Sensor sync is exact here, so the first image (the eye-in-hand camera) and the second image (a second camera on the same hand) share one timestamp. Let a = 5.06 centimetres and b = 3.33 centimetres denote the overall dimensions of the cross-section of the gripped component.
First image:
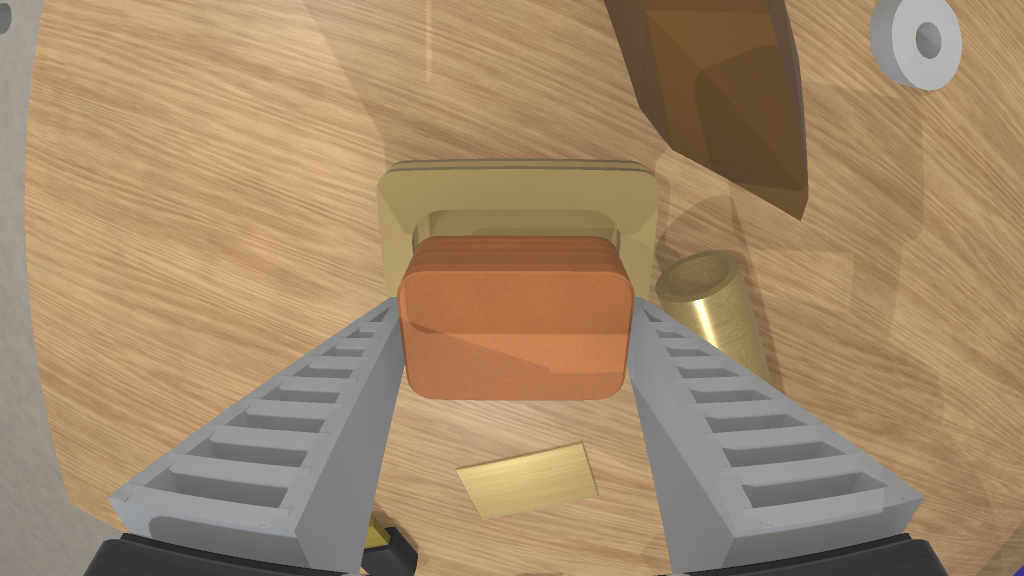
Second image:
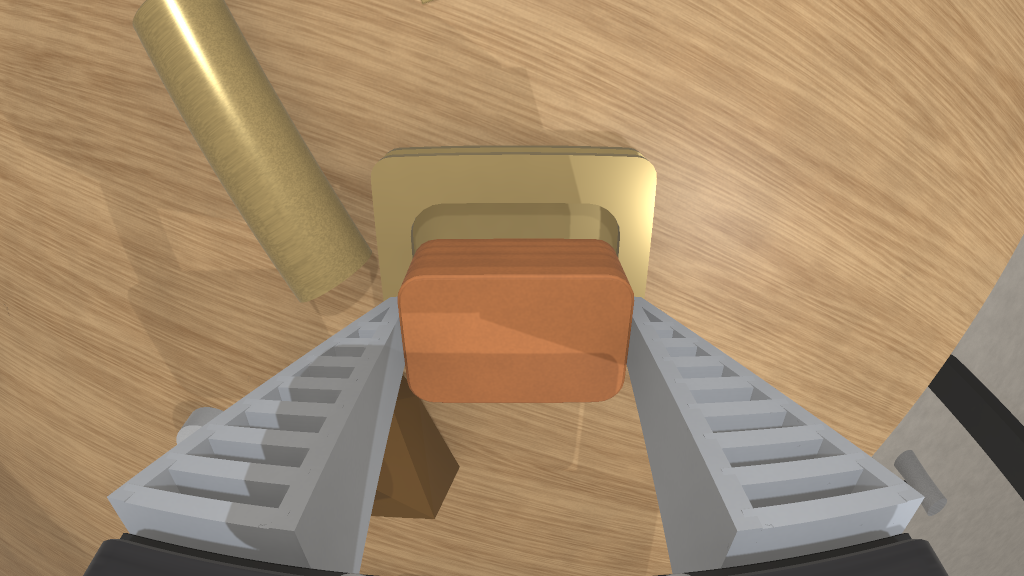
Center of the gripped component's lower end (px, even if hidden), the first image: (516, 296)
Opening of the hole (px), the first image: (516, 277)
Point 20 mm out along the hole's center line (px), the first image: (516, 311)
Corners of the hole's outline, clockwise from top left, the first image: (409, 210), (622, 210), (611, 338), (420, 338)
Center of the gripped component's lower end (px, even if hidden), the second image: (515, 298)
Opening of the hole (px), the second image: (515, 271)
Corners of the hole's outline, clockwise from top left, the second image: (408, 204), (622, 204), (611, 333), (419, 333)
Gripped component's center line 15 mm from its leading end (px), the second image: (515, 328)
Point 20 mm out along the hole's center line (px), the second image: (515, 305)
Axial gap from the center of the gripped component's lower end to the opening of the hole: 14.0 mm
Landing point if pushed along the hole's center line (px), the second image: (515, 275)
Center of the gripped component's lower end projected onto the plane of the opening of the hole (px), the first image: (516, 273)

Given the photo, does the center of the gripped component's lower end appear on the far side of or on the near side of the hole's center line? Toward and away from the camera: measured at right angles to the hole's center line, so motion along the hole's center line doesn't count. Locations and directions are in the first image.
Near side

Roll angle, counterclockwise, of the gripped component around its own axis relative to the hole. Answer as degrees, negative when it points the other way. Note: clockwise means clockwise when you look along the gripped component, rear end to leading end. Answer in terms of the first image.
0.0

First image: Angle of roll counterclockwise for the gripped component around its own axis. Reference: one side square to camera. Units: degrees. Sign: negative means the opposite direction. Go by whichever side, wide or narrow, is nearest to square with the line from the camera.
0.5
